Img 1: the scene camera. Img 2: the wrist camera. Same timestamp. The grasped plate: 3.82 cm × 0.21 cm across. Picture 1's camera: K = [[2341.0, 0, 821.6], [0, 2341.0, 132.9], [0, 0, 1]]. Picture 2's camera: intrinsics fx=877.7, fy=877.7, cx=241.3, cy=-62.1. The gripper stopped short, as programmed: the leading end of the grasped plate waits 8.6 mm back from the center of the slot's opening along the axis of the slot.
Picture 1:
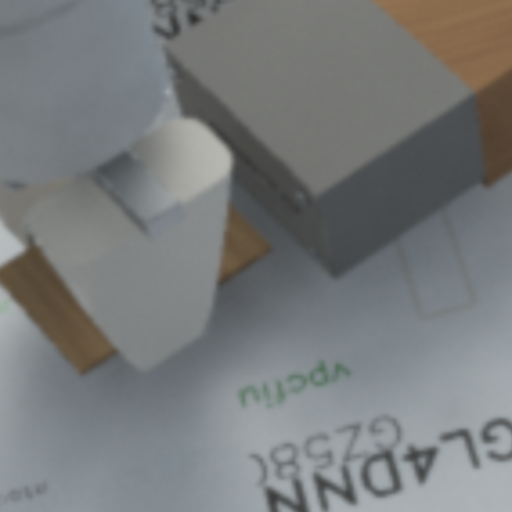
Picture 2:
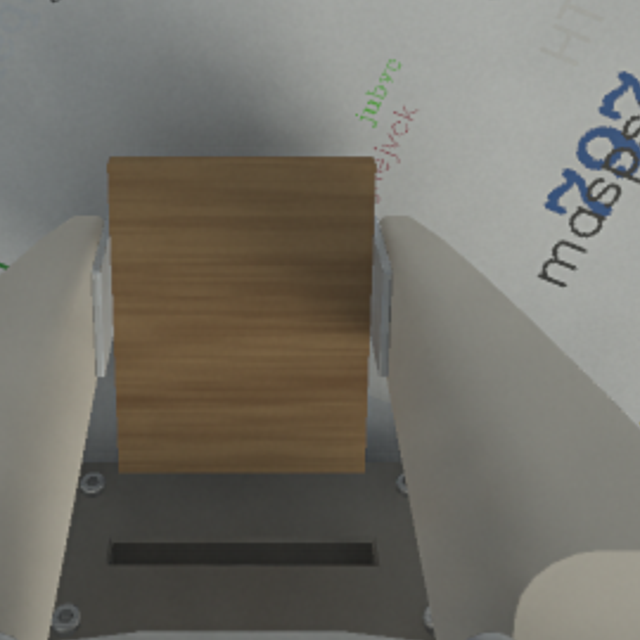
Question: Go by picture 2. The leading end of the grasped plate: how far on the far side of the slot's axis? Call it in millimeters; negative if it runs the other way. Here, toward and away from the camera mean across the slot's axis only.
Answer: 7

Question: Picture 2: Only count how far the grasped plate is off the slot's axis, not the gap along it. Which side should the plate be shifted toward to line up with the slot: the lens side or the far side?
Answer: the lens side

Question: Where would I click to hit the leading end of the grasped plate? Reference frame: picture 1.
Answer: (225, 201)

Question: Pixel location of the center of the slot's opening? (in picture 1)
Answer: (250, 165)

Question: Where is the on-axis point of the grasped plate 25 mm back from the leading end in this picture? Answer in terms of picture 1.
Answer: (137, 257)

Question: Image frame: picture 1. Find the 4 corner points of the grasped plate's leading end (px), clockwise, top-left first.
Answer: (179, 153), (271, 245), (273, 250), (181, 158)

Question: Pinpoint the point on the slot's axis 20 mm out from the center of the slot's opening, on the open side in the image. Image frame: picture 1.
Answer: (180, 210)

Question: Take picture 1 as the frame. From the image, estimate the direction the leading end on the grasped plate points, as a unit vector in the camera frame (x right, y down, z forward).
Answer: [0.72, -0.52, 0.46]

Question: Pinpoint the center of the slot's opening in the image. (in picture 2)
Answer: (242, 551)

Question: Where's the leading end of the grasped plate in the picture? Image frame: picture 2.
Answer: (241, 468)

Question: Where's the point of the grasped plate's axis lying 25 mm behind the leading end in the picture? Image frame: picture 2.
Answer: (241, 329)

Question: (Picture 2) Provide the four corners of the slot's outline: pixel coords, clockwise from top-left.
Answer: (112, 539), (372, 540), (375, 562), (108, 562)

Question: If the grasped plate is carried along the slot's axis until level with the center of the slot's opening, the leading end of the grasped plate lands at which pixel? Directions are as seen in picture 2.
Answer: (241, 513)

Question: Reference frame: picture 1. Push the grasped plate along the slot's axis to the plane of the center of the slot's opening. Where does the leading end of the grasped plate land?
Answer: (255, 182)

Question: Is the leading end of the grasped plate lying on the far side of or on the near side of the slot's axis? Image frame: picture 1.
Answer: Far side
